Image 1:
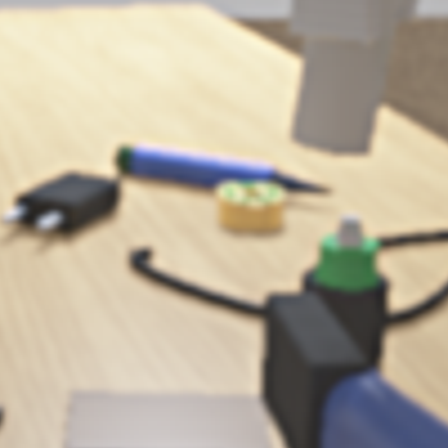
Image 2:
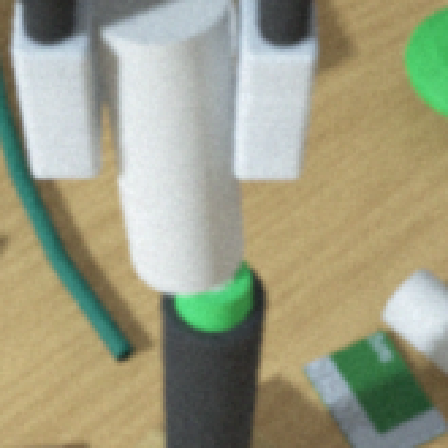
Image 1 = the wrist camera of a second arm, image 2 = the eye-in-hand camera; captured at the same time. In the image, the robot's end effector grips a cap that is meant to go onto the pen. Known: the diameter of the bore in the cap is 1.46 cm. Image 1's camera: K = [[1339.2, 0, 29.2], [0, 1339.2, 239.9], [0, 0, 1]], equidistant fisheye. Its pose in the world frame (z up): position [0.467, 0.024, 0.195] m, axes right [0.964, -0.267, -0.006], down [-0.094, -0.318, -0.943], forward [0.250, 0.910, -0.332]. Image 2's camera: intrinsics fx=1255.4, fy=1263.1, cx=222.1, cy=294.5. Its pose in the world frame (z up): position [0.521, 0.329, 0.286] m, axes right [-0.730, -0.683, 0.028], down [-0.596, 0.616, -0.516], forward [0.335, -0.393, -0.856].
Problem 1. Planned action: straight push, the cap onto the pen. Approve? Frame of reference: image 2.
No. Tilt the cap's top 5 degrees right and 6 degrees closer to the camera, pivoting on its bottom. Shift the cap 4.3 mm right and 7.0 mm farther from the camera. Then slide it straight on.
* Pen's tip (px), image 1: [351, 217]
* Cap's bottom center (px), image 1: [329, 145]
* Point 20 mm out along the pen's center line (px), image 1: [357, 119]
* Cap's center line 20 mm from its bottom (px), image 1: [347, 48]
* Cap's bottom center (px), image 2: [188, 250]
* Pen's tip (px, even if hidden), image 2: [215, 257]
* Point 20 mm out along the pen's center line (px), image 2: [218, 185]
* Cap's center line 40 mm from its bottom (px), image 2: [165, 51]
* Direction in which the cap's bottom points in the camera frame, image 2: [0.05, 0.60, 0.80]
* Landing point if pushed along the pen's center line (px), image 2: [188, 293]
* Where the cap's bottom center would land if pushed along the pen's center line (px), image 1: [325, 205]
